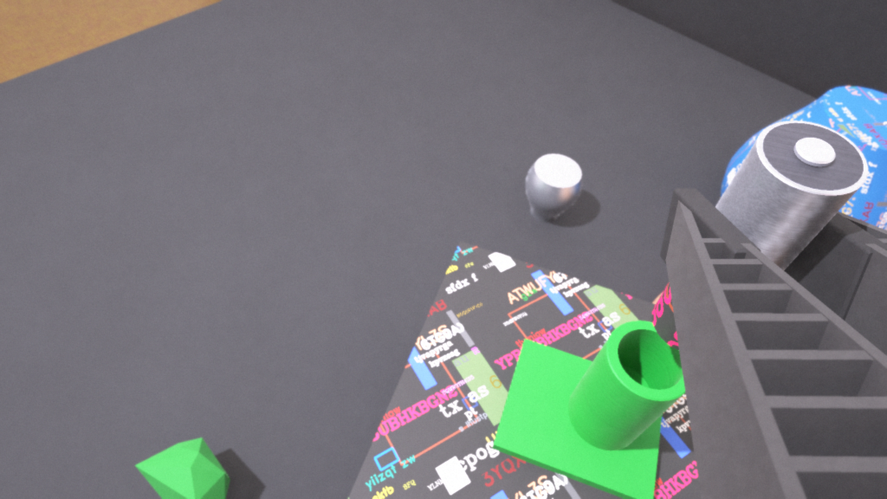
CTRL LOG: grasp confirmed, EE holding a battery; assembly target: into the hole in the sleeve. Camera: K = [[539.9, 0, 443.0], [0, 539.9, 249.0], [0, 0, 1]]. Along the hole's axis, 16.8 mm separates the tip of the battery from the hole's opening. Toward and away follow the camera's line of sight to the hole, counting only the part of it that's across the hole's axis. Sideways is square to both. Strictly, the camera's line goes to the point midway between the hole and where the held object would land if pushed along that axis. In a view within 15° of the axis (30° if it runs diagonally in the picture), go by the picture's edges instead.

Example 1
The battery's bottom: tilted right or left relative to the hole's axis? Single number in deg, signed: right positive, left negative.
2

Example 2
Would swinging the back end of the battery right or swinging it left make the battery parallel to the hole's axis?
Right

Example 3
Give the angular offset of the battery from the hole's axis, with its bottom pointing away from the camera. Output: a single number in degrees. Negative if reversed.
6

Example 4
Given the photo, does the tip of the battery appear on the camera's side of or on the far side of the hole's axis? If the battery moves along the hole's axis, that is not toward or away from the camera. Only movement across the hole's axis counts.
Far side

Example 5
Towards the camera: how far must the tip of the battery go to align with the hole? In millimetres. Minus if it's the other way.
4.7

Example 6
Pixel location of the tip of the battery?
(685, 323)

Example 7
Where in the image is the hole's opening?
(650, 358)

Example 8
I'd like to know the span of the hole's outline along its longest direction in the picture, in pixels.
72 px

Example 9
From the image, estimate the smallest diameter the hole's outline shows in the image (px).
54 px

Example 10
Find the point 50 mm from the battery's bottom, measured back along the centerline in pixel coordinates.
(772, 208)

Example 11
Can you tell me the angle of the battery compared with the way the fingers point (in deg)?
63 degrees

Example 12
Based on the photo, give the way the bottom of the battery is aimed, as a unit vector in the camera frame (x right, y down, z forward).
[0.02, 0.57, 0.82]

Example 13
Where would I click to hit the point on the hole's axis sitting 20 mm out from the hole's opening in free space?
(678, 324)

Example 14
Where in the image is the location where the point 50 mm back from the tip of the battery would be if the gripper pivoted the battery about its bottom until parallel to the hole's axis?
(790, 200)

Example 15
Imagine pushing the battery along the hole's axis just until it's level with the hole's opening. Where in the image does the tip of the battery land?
(661, 351)
